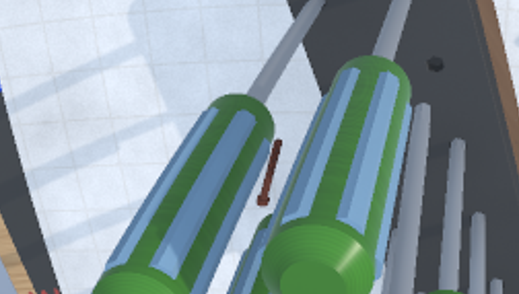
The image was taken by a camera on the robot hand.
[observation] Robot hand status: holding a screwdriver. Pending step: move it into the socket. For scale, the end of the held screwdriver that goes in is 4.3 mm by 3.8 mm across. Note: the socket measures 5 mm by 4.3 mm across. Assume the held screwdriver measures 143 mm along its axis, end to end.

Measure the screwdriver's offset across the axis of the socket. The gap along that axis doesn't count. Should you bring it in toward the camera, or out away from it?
In toward the camera
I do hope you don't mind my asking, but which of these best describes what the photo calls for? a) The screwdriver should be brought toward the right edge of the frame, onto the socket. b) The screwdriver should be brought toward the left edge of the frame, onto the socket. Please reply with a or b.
a
